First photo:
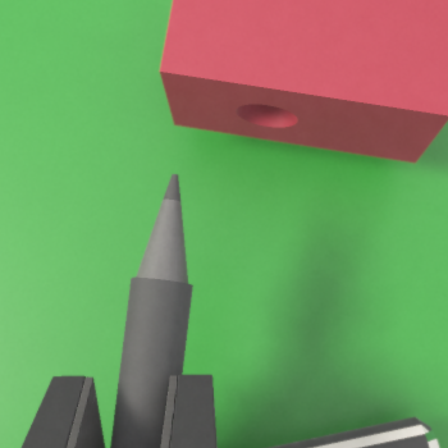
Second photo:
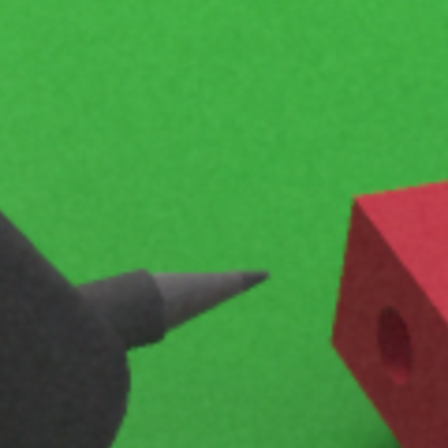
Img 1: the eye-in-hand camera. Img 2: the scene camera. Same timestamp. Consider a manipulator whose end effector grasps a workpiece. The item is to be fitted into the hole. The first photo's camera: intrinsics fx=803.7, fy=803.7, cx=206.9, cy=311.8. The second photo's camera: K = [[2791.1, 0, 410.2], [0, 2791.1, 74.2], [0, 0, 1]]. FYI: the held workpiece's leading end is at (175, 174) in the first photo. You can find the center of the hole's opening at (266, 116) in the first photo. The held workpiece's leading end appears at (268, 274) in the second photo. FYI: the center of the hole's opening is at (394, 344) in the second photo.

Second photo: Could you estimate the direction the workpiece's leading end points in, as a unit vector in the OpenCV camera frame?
[0.87, -0.20, 0.45]
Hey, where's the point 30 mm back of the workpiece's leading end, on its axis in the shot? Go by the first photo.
(150, 374)
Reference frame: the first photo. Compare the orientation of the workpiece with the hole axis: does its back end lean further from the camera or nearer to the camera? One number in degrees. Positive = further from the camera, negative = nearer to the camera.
3
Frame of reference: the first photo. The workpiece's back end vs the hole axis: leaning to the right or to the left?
Right
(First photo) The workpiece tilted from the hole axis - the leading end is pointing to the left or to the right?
Left
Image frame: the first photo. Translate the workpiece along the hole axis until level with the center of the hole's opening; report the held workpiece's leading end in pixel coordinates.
(190, 93)
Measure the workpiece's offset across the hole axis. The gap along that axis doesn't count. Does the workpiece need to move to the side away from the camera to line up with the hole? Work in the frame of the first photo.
Yes
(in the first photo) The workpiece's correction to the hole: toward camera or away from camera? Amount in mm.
Away from camera, 4 mm.
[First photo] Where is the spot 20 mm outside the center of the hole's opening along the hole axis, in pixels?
(244, 241)
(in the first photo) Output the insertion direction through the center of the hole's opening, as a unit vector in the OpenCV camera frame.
[0.17, -0.98, 0.08]
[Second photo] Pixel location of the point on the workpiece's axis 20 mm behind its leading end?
(121, 313)
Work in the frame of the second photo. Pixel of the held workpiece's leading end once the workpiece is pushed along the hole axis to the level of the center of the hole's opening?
(359, 258)
